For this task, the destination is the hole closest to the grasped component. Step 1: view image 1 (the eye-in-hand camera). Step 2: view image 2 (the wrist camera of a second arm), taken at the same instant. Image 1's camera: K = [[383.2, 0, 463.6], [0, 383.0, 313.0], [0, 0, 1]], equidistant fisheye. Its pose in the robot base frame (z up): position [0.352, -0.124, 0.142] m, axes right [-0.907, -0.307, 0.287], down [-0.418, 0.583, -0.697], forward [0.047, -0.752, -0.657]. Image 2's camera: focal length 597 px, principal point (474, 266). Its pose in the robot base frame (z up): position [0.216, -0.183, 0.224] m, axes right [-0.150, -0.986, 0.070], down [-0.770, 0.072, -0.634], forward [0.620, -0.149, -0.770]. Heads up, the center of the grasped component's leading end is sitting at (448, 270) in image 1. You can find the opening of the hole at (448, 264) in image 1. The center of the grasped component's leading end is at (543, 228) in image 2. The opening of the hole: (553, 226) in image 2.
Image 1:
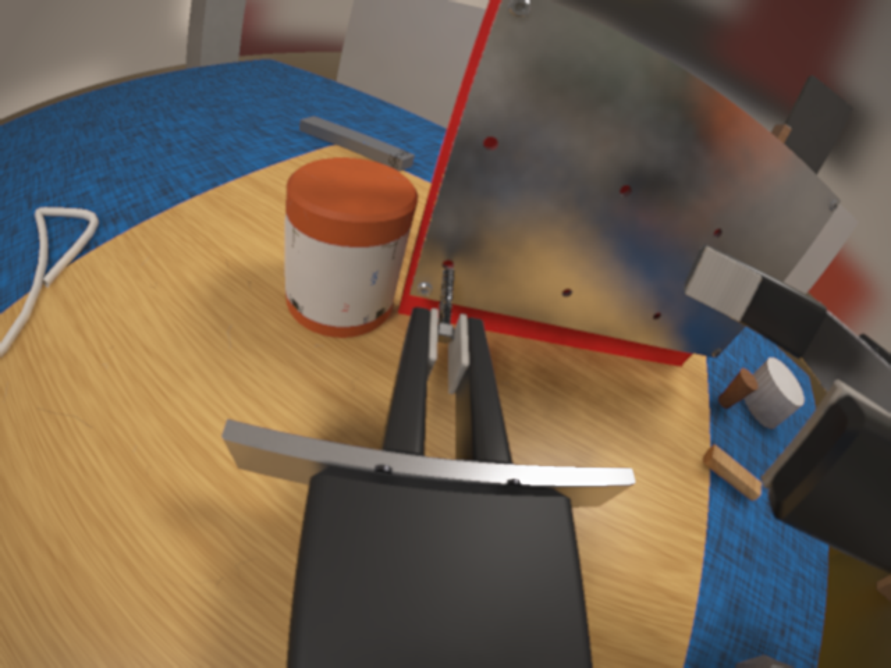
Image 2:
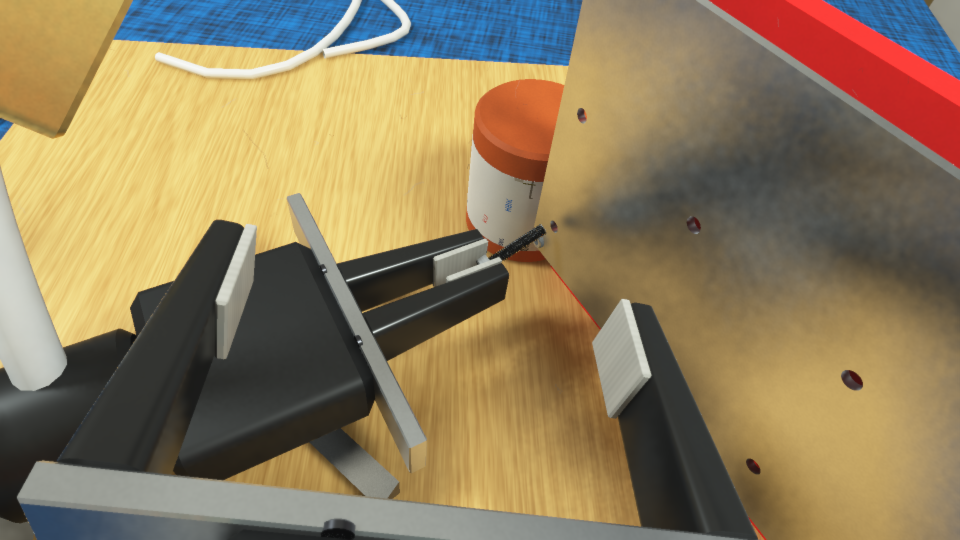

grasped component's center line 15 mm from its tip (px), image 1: (445, 303)
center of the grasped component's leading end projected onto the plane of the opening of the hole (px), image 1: (449, 262)

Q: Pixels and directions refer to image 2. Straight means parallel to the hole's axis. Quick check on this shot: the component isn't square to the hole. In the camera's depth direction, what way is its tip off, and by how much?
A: Toward the camera, 15°

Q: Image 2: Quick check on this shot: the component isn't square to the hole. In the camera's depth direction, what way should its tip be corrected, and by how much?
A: Away from the camera, 15°
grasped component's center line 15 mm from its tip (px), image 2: (512, 248)
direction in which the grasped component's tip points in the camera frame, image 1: [0.06, -0.89, 0.46]

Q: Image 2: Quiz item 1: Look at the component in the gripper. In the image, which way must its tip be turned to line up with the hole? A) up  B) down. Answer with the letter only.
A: B

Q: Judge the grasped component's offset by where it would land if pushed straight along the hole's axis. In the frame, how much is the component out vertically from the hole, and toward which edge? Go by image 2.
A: 0.6 mm, toward the top edge

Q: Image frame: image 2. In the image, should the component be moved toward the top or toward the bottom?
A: Bottom
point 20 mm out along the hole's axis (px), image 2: (511, 242)
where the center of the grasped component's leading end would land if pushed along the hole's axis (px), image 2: (554, 224)
